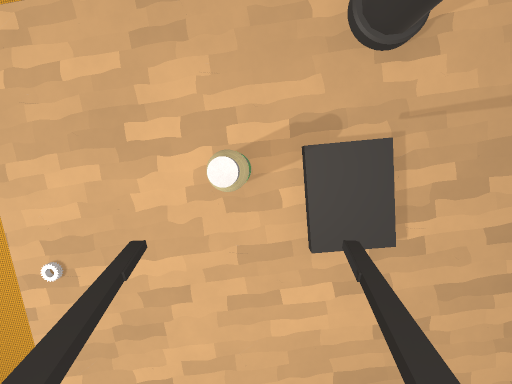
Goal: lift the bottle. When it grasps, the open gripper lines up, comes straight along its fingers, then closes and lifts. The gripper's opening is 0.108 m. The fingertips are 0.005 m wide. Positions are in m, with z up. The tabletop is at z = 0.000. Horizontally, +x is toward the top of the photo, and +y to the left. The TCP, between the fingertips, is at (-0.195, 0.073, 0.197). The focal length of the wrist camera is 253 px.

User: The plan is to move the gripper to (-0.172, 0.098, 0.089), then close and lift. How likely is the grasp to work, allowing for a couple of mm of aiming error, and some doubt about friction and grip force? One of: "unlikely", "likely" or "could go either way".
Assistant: unlikely

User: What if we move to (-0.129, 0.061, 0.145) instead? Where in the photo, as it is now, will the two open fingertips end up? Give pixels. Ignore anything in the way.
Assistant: (190, 134) and (339, 133)

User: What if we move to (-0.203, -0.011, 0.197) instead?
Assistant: (298, 258) and (498, 259)

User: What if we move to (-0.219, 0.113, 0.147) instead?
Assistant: (126, 252) and (267, 253)

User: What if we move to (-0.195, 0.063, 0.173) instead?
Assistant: (179, 231) and (347, 232)

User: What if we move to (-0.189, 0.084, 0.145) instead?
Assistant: (162, 214) and (305, 214)

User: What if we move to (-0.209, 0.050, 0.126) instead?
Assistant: (212, 233) and (342, 233)

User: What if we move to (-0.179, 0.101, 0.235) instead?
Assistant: (33, 234) and (303, 234)

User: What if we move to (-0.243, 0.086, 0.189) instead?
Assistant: (135, 316) and (314, 317)
